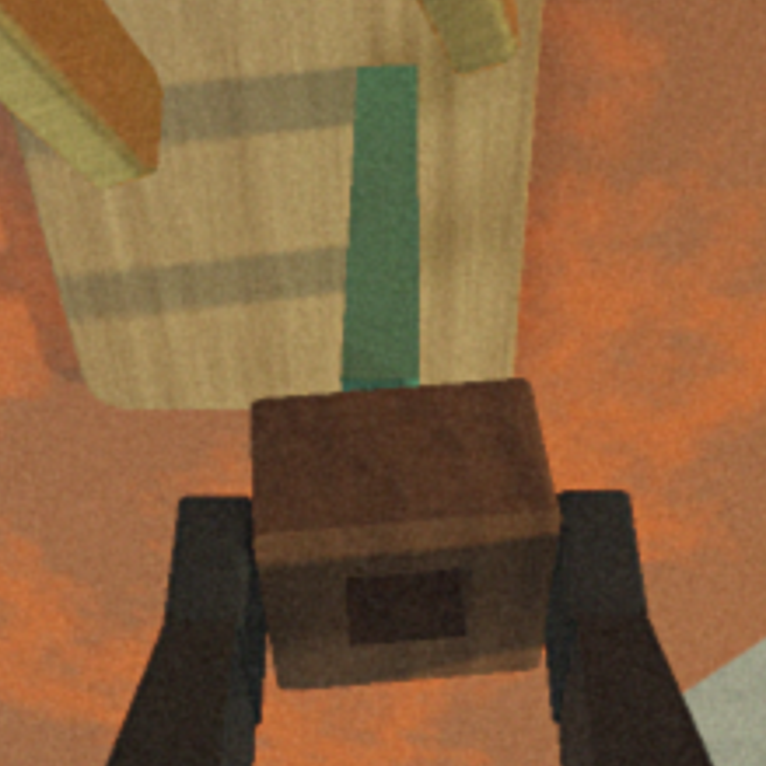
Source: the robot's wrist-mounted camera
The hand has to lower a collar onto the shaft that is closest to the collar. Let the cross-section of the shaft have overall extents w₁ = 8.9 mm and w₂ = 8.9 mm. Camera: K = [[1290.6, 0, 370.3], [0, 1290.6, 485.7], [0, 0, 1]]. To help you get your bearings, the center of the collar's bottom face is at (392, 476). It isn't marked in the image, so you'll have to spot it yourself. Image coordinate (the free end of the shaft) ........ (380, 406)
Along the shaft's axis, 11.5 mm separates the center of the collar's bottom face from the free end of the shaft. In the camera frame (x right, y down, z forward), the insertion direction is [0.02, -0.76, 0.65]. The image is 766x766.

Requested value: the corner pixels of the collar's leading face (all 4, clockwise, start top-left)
(247, 397), (532, 374), (515, 543), (272, 563)
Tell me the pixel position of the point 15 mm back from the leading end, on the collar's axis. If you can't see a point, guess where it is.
(406, 589)
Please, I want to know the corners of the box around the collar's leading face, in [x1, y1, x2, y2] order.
[247, 374, 532, 563]
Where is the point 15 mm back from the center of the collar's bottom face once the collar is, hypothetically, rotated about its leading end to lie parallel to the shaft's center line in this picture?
(390, 588)
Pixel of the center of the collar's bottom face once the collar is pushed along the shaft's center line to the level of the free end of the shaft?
(393, 400)
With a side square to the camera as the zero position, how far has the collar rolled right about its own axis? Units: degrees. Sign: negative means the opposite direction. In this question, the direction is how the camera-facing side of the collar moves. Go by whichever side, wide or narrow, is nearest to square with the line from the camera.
4
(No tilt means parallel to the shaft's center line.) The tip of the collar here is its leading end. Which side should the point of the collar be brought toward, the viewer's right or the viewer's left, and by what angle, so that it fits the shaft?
The viewer's right, 6°
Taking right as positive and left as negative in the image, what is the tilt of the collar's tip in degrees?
-6°
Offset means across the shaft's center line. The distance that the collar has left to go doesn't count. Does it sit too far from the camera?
No.
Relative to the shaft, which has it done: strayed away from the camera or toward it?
toward
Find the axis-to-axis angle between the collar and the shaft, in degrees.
6°
